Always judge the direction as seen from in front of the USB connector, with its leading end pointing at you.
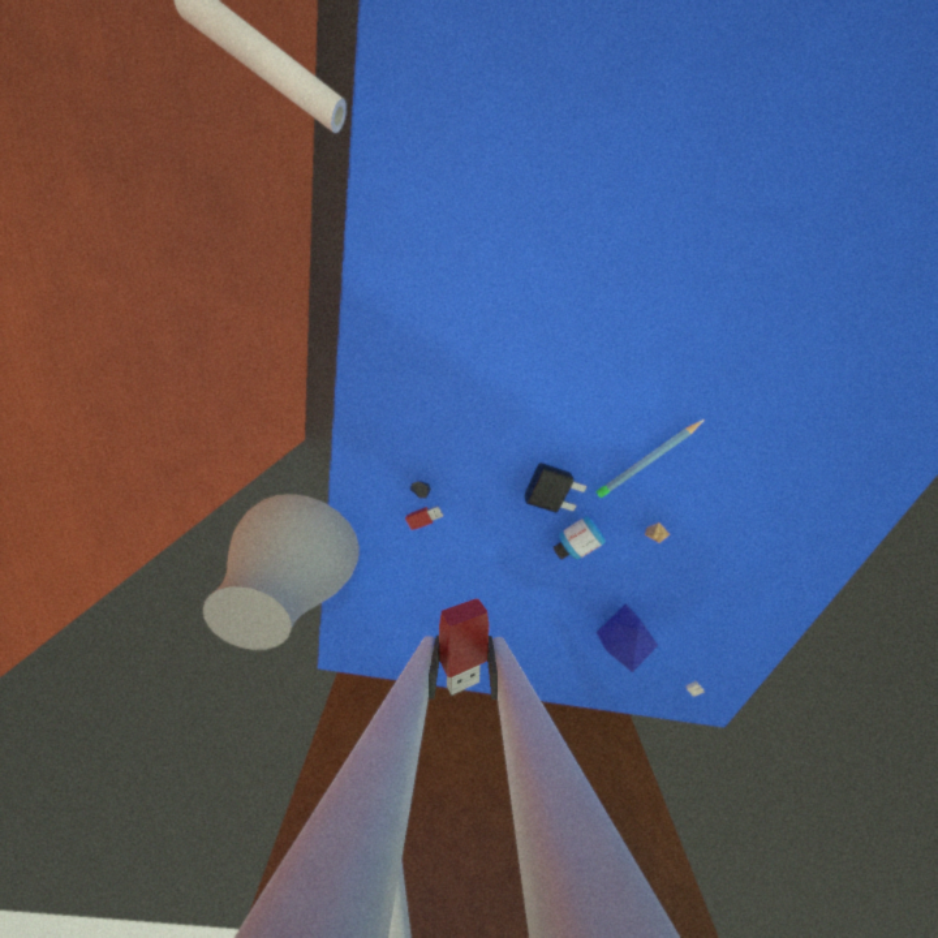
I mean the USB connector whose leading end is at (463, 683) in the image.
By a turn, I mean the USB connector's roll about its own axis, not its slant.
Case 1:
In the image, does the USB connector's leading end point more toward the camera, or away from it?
away

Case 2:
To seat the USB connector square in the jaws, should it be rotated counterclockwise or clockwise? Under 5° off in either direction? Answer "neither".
counterclockwise
